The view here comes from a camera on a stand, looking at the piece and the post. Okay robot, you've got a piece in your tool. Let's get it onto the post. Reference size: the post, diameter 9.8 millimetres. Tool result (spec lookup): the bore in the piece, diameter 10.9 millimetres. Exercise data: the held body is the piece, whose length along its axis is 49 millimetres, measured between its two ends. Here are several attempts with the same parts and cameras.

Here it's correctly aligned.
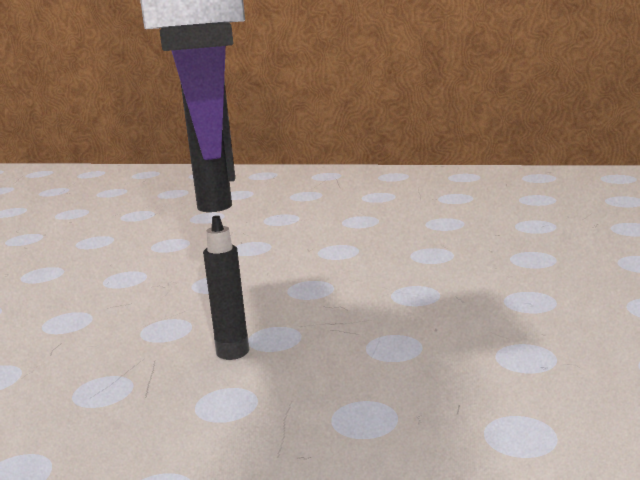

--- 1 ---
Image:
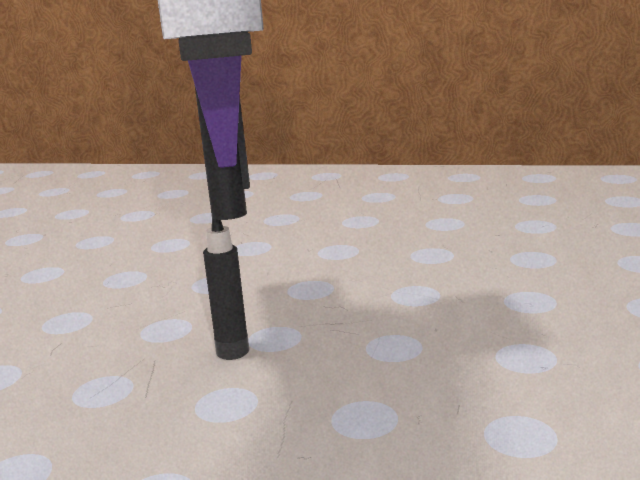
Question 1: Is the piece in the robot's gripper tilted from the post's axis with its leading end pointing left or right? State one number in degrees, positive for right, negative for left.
0
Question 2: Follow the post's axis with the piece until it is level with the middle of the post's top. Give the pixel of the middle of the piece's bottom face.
[229, 218]

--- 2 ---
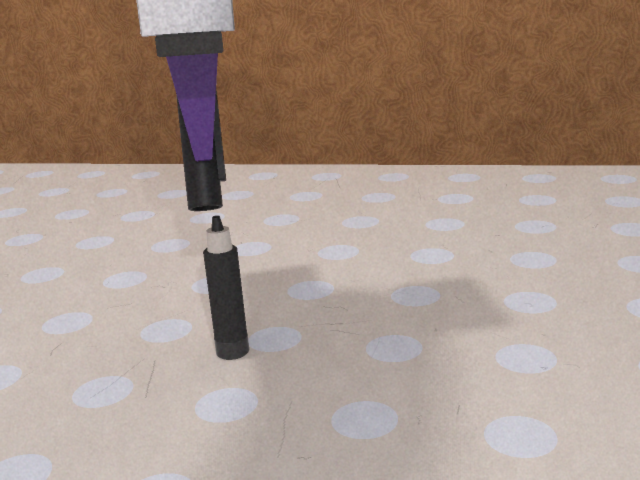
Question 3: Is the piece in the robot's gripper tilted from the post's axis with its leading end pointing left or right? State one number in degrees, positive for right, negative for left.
-1
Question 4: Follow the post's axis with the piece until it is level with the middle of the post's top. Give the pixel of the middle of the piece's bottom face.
[206, 215]

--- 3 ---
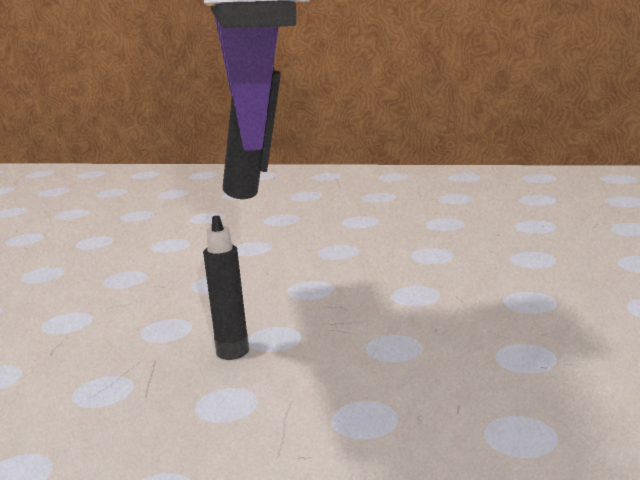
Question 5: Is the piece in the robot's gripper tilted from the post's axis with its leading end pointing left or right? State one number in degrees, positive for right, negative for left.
-11
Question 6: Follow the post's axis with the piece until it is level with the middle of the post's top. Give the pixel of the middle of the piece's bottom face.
[243, 216]

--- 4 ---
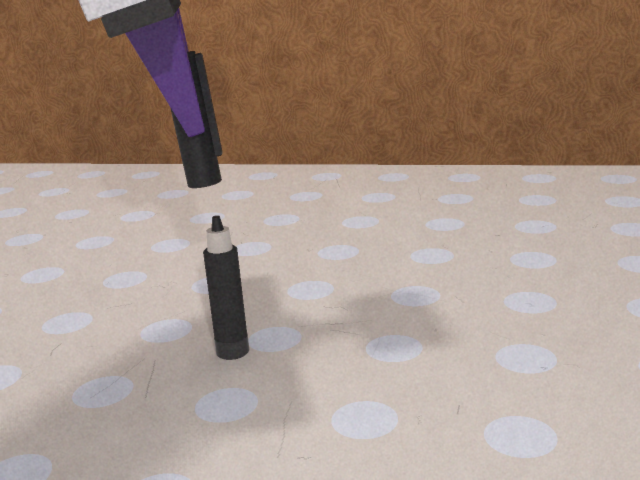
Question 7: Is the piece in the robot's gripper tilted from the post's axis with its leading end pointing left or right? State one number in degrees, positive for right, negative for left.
5
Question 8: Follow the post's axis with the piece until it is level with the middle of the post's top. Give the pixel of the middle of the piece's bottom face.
[208, 211]

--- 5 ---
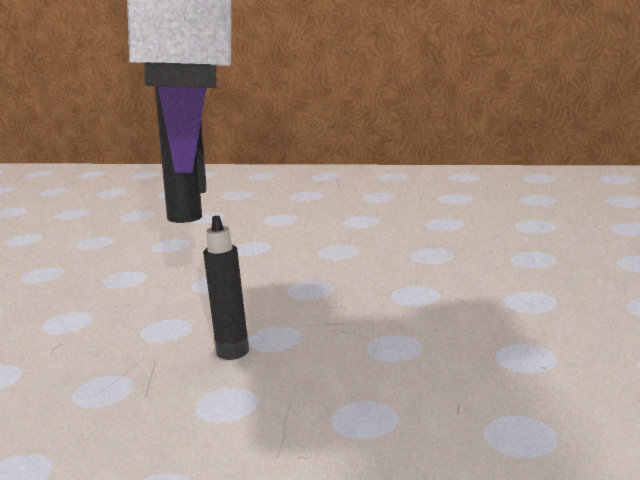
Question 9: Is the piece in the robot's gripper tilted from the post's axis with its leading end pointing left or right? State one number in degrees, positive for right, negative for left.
-3
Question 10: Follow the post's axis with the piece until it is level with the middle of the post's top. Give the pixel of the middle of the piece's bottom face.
[184, 219]

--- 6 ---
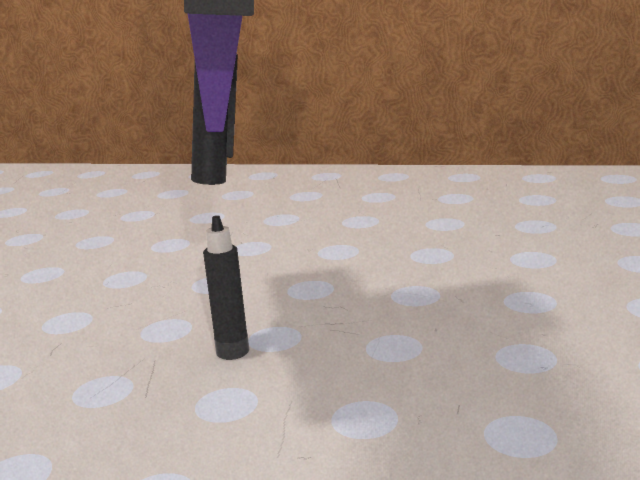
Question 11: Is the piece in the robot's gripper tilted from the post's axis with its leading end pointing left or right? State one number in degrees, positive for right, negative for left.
-9
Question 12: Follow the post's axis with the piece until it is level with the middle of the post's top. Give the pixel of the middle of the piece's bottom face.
[212, 212]

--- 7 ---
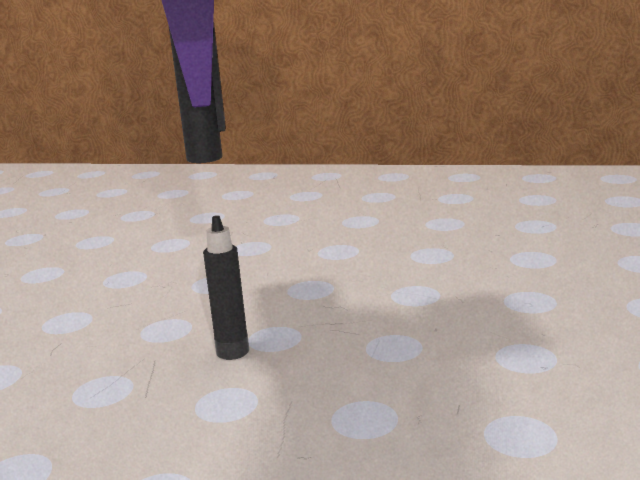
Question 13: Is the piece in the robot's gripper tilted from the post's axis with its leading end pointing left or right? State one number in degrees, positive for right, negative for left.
0
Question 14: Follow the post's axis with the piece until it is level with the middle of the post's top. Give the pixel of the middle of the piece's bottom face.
[212, 218]
